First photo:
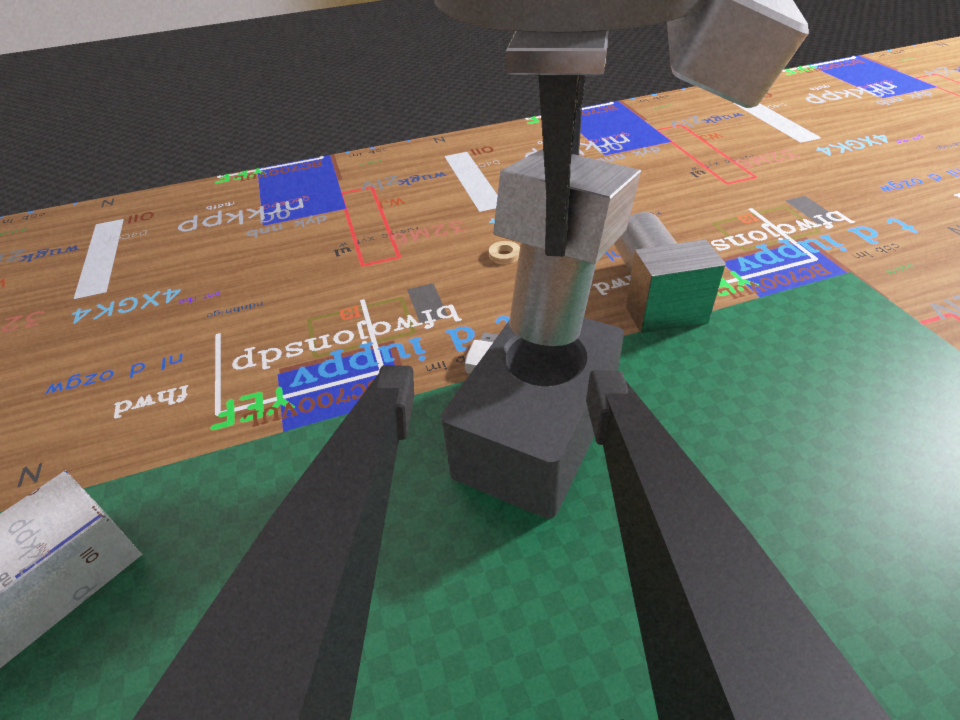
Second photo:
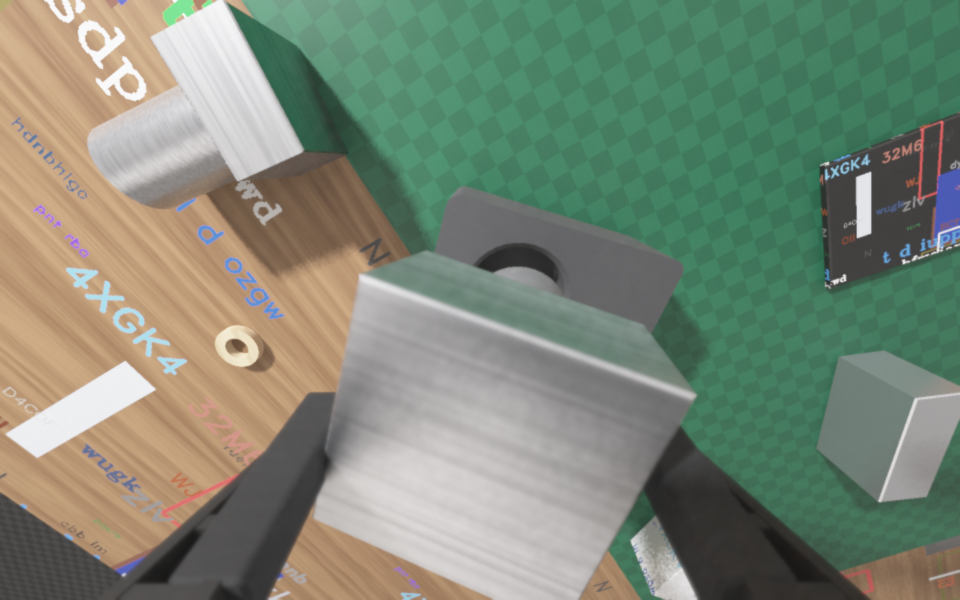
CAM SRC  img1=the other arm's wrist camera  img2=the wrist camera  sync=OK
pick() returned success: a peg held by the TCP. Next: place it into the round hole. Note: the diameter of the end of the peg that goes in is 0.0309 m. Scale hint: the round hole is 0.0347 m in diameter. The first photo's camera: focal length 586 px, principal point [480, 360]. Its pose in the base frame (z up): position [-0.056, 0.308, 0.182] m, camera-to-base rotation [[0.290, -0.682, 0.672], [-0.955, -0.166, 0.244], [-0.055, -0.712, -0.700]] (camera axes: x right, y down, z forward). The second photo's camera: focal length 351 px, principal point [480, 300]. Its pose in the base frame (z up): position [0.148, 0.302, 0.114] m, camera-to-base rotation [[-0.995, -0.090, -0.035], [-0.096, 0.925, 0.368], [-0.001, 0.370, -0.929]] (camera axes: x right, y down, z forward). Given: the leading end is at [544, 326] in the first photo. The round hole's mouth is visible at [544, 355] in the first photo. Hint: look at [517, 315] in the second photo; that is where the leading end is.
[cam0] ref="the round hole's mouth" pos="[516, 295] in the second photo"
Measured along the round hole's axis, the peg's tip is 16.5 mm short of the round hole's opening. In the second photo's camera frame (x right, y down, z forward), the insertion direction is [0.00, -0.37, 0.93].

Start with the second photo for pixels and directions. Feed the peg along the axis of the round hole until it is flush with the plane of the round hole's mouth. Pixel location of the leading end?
[513, 296]
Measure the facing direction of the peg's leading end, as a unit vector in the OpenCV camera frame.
[0.20, -0.25, 0.95]
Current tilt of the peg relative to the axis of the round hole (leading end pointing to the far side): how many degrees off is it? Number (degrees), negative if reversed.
9.4
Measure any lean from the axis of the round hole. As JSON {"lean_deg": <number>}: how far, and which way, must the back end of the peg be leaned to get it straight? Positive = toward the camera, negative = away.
{"lean_deg": -9.4}
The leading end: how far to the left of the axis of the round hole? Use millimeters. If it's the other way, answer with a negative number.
1.2
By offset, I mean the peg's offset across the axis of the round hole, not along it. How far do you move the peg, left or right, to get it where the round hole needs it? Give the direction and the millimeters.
1.2 mm right
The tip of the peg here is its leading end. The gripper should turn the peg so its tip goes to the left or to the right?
So the tip goes to the left.
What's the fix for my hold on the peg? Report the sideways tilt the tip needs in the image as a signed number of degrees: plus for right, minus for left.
-9.1°
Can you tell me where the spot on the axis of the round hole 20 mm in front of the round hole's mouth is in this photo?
[522, 319]
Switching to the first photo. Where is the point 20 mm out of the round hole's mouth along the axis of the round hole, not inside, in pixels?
[545, 321]
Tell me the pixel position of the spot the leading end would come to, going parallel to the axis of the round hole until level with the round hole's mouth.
[543, 353]
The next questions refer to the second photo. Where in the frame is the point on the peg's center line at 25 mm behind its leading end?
[508, 346]
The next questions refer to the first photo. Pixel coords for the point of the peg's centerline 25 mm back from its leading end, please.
[554, 273]
